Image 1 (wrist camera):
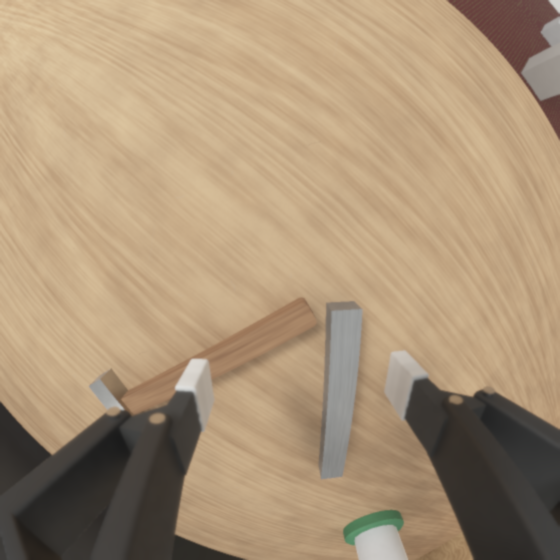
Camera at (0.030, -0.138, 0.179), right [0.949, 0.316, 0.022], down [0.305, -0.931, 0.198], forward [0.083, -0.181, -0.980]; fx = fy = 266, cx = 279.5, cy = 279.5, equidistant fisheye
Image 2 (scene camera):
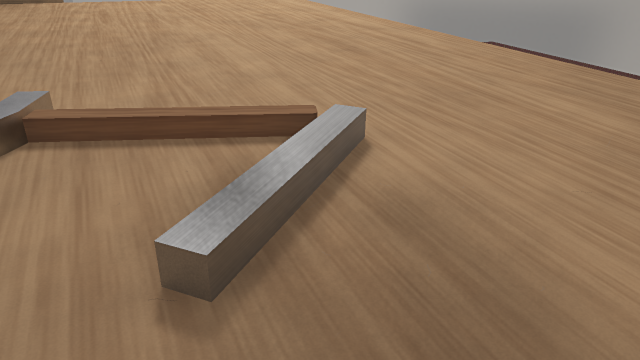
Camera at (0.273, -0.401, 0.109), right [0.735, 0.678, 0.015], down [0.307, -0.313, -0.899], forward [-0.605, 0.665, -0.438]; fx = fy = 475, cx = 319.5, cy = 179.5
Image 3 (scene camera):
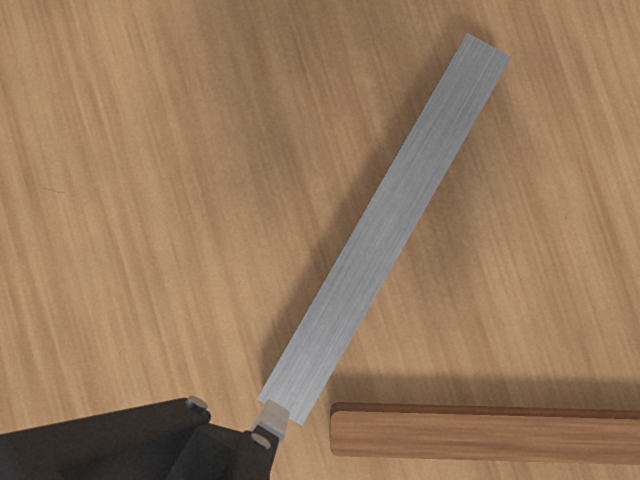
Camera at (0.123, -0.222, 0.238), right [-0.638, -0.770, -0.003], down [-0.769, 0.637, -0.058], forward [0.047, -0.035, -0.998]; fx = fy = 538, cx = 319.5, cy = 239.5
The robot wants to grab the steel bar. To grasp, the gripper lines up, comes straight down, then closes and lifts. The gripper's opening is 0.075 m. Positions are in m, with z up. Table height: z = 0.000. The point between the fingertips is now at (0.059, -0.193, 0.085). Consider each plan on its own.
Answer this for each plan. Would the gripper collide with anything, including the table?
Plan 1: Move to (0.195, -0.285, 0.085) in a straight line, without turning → No.
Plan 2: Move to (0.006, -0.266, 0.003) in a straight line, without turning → Yes.
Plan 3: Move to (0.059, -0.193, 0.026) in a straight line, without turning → No.
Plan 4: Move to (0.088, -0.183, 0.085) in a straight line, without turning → No.
